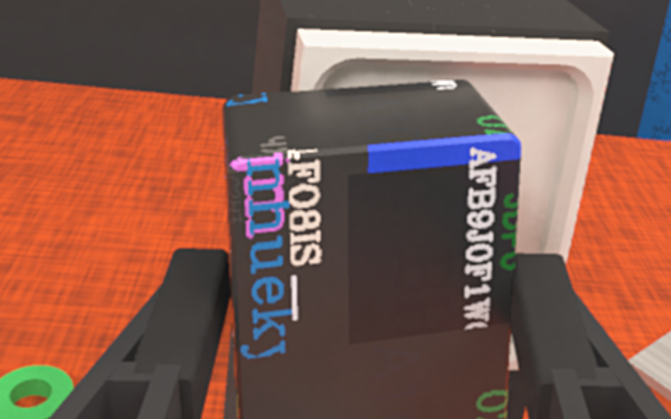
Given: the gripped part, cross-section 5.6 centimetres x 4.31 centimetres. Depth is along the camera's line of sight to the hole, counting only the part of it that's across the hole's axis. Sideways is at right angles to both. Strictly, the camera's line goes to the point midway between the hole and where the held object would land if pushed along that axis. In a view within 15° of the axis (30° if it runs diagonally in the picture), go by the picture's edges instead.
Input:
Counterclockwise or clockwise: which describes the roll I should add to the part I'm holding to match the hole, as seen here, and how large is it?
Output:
Clockwise, 6°.

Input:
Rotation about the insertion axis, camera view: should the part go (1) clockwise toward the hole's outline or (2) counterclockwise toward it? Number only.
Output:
1

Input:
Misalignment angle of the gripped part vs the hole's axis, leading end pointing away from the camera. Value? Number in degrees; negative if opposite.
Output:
+4

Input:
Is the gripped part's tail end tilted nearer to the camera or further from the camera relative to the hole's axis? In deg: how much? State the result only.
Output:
nearer, 4°

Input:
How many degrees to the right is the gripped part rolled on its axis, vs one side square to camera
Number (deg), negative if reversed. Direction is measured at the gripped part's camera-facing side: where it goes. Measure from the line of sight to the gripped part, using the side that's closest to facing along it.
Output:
+16

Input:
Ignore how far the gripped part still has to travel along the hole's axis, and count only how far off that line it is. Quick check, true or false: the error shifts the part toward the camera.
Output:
True

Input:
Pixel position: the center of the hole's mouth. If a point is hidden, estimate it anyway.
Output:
[437, 225]

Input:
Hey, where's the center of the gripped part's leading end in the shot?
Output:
[351, 233]

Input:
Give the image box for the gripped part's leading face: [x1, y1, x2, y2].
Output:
[225, 80, 470, 379]

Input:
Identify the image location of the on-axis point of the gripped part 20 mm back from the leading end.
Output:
[374, 299]

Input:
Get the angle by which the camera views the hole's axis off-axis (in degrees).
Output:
37°

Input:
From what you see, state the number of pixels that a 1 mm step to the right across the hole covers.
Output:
5.4

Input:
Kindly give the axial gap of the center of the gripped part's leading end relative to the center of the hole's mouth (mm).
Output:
3 mm

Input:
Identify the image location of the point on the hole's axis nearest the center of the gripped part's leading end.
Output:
[442, 234]

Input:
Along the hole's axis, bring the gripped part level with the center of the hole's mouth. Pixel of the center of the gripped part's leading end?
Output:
[348, 223]

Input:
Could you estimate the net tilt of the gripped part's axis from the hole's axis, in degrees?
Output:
4°
